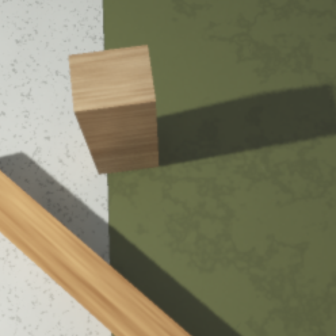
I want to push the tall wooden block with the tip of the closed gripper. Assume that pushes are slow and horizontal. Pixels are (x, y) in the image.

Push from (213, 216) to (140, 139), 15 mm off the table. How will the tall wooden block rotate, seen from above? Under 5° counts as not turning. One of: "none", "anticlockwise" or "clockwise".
anticlockwise
